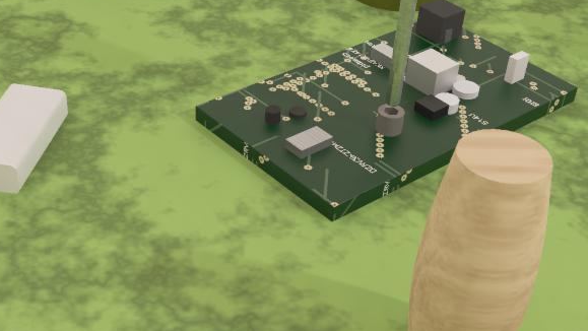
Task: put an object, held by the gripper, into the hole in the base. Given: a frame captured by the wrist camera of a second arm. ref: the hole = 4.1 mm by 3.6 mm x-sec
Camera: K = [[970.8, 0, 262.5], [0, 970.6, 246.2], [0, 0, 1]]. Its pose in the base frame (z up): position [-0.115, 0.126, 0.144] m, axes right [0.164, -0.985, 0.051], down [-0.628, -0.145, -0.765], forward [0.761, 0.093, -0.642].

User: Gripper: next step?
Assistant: Twist the object 11 degrees anticlockwise, as seen from its top. Then slide it straight in.
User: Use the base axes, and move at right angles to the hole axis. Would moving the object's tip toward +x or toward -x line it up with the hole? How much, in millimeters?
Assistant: 0 mm
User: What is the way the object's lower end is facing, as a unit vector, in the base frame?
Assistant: [0.00, 0.00, -1.00]
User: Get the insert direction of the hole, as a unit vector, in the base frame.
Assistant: [0.00, 0.00, -1.00]
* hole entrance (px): (391, 111)
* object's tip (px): (392, 103)
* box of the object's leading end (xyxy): [385, 99, 399, 107]
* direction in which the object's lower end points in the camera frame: [-0.05, 0.77, 0.64]
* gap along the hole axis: 2 mm
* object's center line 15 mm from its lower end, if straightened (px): (400, 51)
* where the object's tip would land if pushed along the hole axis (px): (391, 111)
